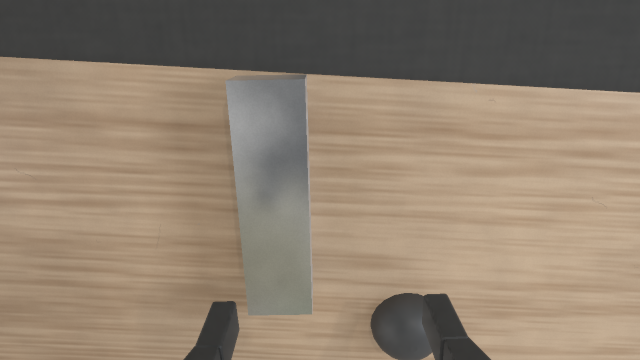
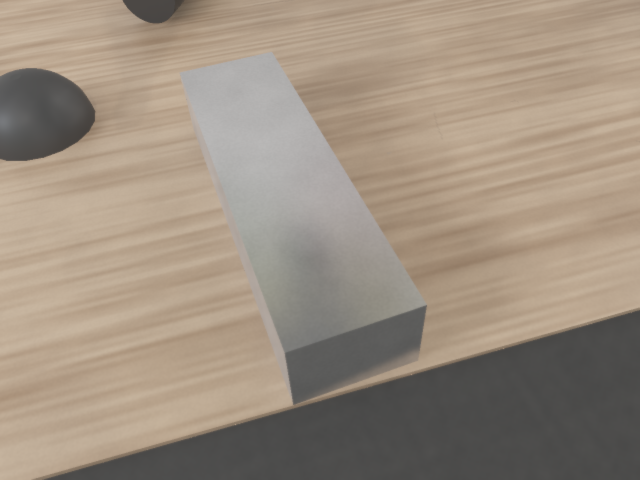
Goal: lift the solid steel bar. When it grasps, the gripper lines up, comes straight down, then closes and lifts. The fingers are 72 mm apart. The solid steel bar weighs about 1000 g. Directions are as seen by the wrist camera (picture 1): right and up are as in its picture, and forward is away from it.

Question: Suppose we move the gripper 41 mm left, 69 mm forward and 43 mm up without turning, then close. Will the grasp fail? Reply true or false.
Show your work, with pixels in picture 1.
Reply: Open fingertips: (191, 197) and (318, 192)
Their height above the table: 8 mm
Way in: clear.
The fingers overlap it by 18 mm from their tips.
Width at the pads: 36 mm
Once gripped, the pads press on it head-on.
Weight: about 1000 g
Center of mass: (276, 200), 2 mm horizontally from the middle of where it's gripped
The pads can hold that.
Answer: false

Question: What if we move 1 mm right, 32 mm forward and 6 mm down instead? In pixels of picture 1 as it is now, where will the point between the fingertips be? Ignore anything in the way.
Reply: (330, 303)

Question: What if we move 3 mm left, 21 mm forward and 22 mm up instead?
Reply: (322, 247)

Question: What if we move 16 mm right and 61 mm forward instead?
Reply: (355, 275)

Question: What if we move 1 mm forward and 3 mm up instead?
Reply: (329, 304)

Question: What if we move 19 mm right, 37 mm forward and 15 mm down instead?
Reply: (366, 317)

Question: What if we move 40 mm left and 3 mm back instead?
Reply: (224, 315)

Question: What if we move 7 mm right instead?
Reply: (346, 312)
